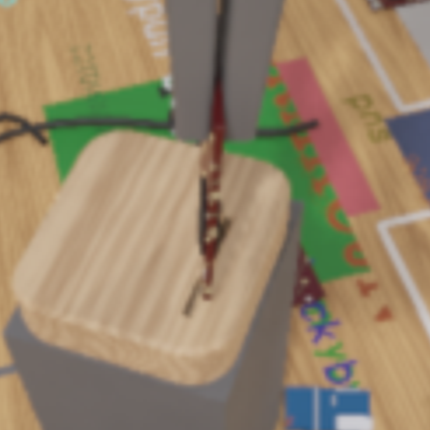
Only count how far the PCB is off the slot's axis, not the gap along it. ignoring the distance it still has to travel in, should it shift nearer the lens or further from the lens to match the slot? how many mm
further from the lens, 2 mm
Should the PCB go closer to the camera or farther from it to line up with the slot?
Farther
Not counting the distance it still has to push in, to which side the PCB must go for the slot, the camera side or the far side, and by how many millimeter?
To the far side, 2 mm.
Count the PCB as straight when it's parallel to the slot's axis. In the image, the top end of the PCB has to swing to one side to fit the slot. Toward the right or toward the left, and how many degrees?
Toward the left, 3.4°
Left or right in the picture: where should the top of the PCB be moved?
Left
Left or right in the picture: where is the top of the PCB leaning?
Right
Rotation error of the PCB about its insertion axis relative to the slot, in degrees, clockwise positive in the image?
-21.8
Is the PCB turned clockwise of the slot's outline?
No.
